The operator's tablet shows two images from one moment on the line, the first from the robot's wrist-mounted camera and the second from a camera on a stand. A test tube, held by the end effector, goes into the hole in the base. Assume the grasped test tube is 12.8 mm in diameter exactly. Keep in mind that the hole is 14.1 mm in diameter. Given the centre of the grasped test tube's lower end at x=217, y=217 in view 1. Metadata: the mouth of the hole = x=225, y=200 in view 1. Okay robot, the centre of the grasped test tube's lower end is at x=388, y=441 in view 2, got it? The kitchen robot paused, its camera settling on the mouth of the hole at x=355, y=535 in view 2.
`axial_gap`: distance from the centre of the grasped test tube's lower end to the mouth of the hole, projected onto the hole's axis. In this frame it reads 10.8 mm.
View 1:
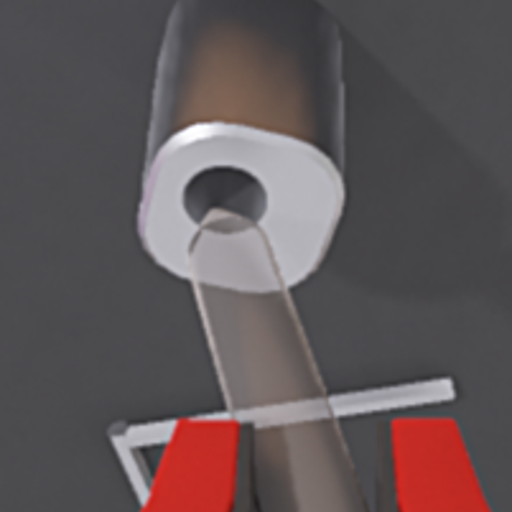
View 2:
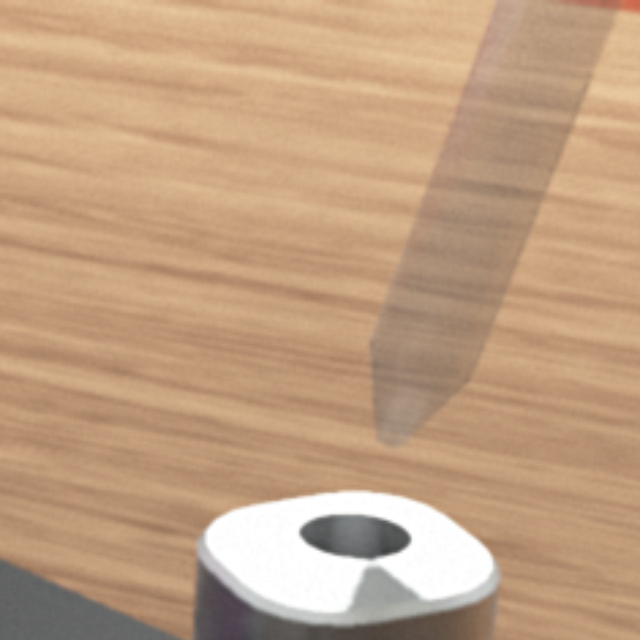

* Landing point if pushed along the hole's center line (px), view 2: x=381, y=523
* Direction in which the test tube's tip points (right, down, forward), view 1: [-0.21, -0.61, 0.77]
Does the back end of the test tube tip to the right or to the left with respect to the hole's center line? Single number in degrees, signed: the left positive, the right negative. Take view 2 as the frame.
-15.1
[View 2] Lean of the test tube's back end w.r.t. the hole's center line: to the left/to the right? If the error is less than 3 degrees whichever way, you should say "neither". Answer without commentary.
Right
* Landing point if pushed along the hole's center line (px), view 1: x=220, y=174
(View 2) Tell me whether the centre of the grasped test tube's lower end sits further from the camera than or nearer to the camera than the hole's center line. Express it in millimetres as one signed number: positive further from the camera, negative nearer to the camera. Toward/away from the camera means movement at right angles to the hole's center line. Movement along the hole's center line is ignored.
4.1
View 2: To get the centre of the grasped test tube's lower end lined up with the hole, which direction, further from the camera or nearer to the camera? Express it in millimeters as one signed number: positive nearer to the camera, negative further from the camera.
4.1
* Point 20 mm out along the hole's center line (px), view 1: x=219, y=281
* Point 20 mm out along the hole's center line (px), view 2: x=367, y=379
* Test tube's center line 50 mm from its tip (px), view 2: x=540, y=50
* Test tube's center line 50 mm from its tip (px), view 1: x=277, y=403
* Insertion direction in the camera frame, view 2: [-0.03, 0.89, 0.46]
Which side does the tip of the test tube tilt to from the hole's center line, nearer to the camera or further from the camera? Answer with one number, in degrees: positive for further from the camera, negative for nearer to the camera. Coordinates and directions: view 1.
10.5
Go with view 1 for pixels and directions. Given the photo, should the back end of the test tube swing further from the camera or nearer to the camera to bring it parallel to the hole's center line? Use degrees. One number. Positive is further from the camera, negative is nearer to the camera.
10.5
